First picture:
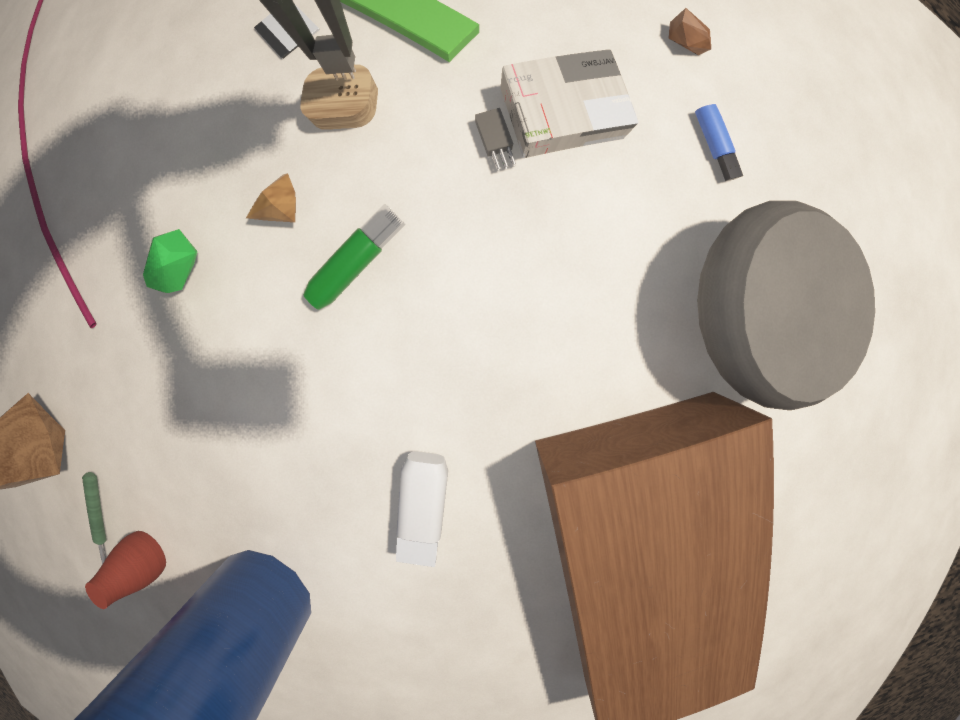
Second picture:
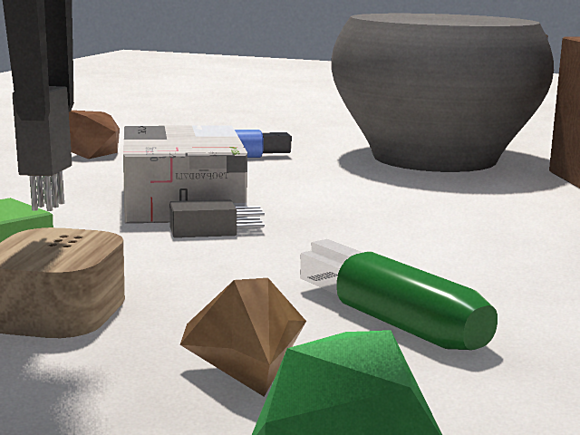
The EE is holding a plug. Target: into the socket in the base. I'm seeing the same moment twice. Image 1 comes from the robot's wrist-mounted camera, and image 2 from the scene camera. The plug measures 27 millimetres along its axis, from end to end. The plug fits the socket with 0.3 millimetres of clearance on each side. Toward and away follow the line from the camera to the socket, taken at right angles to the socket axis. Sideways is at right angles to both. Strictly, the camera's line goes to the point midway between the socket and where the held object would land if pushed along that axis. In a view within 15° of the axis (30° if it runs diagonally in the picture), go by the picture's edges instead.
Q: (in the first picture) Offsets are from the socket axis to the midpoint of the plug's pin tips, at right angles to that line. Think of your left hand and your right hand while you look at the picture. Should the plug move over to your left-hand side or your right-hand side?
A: It should move over to the left-hand side.

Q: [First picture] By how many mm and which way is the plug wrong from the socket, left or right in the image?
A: 2.9 mm right

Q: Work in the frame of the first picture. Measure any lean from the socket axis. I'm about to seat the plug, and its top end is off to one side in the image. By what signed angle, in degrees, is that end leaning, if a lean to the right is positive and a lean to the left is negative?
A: 2°

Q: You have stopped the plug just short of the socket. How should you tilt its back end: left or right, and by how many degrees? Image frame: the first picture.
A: Left, 2°

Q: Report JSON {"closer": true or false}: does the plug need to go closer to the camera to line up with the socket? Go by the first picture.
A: {"closer": true}

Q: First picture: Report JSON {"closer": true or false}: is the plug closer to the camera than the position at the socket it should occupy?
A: {"closer": false}
